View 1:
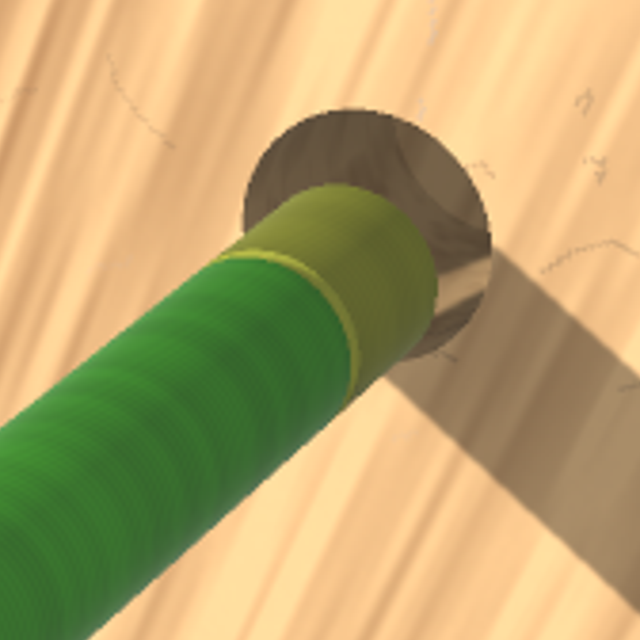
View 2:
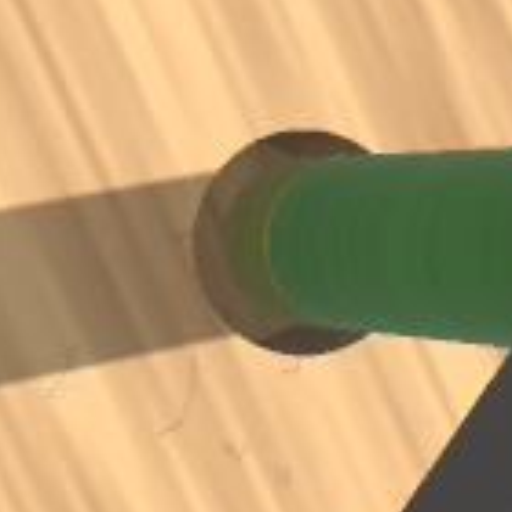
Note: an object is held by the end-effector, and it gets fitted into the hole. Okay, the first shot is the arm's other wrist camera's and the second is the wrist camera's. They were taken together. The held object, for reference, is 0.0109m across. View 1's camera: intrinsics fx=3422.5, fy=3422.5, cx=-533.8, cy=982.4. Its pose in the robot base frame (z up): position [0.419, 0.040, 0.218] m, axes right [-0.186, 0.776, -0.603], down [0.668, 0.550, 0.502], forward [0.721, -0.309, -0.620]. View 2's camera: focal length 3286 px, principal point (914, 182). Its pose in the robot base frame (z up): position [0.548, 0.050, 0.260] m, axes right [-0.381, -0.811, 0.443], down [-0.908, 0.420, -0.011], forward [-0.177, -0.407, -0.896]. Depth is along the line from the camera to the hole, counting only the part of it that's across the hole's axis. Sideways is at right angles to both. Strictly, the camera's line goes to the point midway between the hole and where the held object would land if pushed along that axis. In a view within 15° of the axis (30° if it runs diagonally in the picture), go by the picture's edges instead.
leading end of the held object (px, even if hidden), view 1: (353, 271)
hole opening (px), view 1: (364, 238)
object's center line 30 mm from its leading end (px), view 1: (92, 491)
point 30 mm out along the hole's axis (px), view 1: (105, 454)
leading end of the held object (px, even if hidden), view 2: (301, 241)
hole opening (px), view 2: (305, 242)
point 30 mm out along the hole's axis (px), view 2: (448, 245)
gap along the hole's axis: 2.7 mm
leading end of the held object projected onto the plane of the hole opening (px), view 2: (290, 240)
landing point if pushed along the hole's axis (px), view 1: (374, 254)

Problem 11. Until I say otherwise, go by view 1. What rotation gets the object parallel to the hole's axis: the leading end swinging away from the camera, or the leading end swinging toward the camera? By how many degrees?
0°
